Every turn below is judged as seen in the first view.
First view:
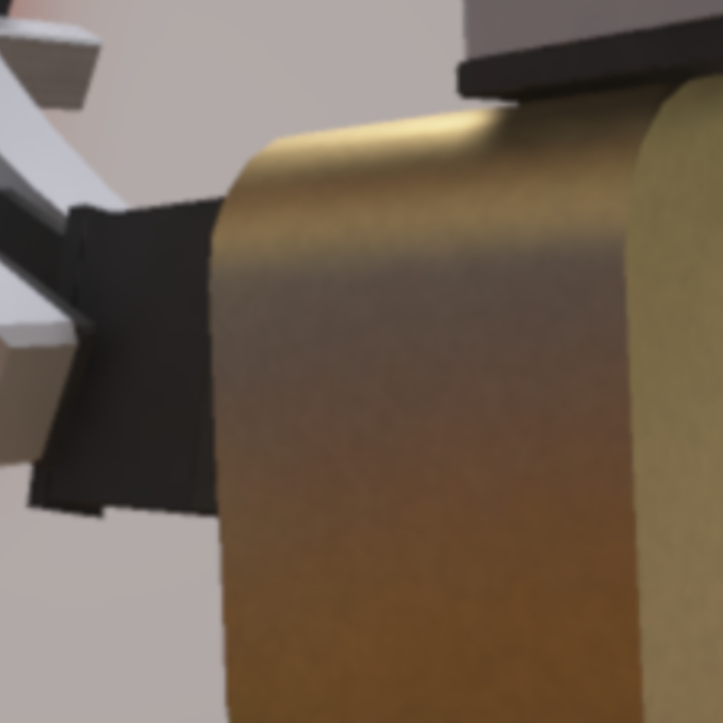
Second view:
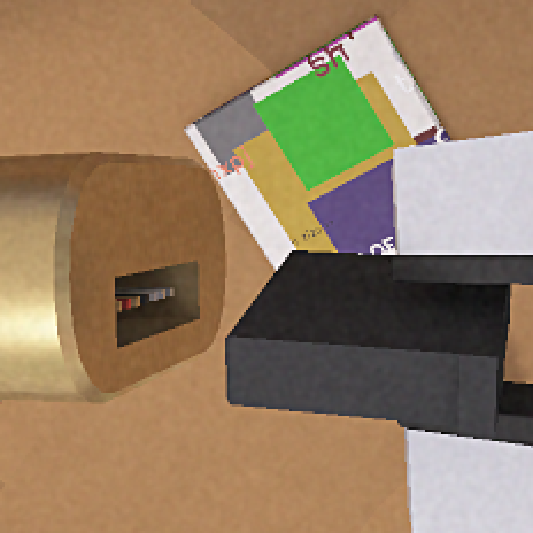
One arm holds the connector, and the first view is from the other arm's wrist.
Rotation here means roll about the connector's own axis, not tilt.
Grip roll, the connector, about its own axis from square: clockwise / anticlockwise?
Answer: clockwise

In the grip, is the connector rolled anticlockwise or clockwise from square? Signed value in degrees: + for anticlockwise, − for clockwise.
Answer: -13

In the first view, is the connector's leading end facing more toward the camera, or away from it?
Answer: toward
